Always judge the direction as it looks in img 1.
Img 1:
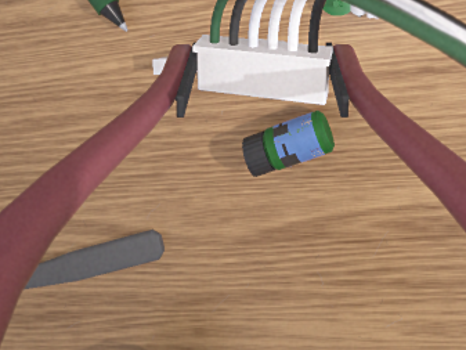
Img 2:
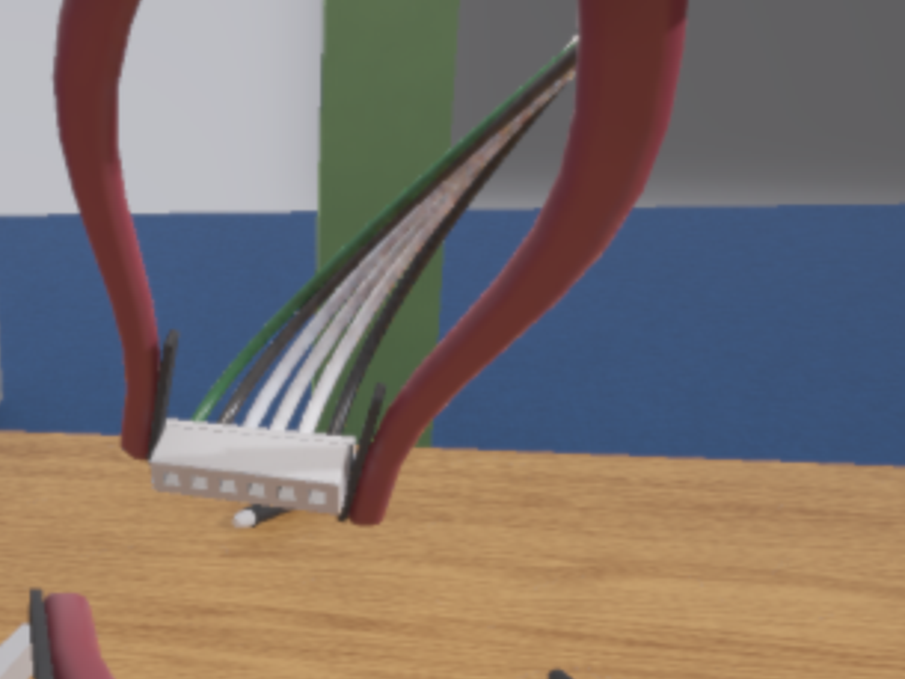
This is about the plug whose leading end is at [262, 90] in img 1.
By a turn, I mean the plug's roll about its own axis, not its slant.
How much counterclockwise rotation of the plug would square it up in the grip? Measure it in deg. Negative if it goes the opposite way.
13
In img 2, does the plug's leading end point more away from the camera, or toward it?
toward
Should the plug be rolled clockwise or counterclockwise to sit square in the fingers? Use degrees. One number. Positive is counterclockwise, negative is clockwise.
13
